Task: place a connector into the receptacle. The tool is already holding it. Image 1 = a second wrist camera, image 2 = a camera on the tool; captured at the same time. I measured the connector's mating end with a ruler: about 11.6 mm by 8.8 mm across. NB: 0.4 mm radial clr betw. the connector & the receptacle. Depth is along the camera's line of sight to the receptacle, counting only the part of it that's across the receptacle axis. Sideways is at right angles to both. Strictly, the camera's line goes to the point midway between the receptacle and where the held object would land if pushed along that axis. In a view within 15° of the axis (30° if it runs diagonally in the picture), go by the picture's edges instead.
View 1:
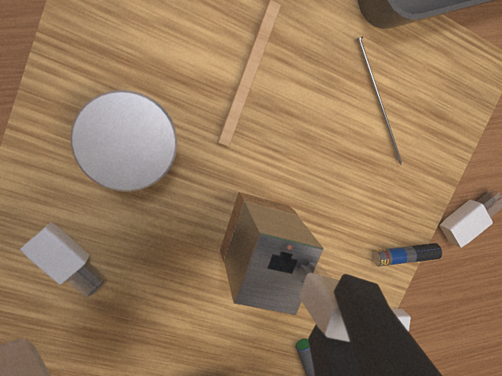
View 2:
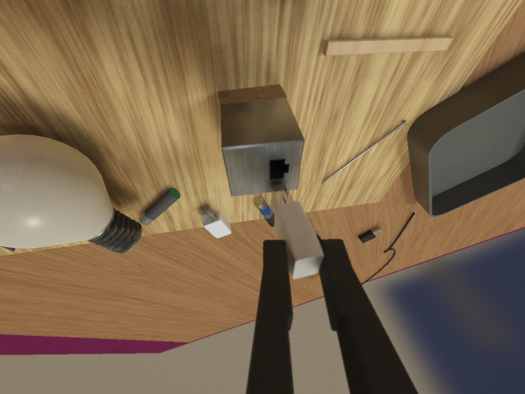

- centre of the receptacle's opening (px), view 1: [282, 264]
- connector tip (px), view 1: [310, 274]
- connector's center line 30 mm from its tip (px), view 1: [337, 308]
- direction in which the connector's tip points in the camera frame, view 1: [-0.18, -0.18, 0.97]
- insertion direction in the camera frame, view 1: [-0.18, -0.29, 0.94]
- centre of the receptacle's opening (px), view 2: [277, 169]
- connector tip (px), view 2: [277, 192]
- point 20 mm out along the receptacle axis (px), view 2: [285, 201]
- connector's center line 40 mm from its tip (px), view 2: [305, 263]
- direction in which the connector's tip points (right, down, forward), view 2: [-0.23, -0.72, 0.66]
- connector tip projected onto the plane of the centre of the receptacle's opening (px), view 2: [276, 187]
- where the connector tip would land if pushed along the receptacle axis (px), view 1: [307, 270]
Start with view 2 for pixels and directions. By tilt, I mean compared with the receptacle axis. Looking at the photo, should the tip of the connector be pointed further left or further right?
It should be pointed further right.
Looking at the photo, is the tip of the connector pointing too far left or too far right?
It's pointing too far left.
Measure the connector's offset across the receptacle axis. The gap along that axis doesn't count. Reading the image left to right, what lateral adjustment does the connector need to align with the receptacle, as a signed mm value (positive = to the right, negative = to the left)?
+2.6 mm
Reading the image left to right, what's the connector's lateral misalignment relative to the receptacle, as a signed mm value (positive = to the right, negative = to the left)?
-2.6 mm
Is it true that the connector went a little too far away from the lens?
Yes
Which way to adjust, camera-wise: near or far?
Near.
